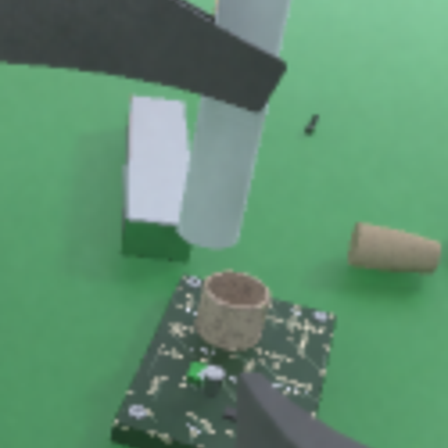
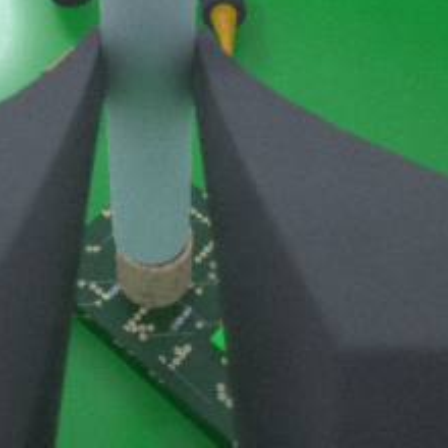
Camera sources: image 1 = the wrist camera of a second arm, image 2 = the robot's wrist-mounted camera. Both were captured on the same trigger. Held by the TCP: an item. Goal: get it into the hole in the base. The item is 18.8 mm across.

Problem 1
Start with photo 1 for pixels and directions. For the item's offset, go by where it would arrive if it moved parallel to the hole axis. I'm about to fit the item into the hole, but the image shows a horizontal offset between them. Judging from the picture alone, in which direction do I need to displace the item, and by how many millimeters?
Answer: Right, 12.7 mm.
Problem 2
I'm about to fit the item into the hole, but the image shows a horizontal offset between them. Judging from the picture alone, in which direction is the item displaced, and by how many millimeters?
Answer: Left, 12.7 mm.
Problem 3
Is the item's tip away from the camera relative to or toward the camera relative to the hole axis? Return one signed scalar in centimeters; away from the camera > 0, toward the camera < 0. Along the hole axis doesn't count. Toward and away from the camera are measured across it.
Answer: -0.78
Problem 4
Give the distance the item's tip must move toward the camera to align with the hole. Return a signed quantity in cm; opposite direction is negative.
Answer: -0.78
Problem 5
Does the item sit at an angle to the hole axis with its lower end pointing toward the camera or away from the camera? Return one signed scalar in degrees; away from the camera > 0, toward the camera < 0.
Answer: -1
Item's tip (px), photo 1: (207, 232)
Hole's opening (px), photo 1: (237, 289)
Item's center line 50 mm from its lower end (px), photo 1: (239, 76)
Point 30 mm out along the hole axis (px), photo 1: (256, 208)
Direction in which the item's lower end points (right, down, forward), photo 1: [-0.10, 0.84, 0.54]
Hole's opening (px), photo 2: (154, 237)
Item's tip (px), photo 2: (150, 230)
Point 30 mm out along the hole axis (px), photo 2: (155, 162)
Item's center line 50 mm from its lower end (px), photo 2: (148, 75)
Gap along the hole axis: 2.26 cm
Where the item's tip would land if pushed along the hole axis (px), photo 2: (150, 285)
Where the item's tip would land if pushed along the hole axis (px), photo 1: (195, 293)
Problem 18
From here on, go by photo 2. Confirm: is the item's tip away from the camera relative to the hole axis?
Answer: No
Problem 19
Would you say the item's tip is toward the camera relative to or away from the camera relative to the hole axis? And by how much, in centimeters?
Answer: Toward, 1.49 cm
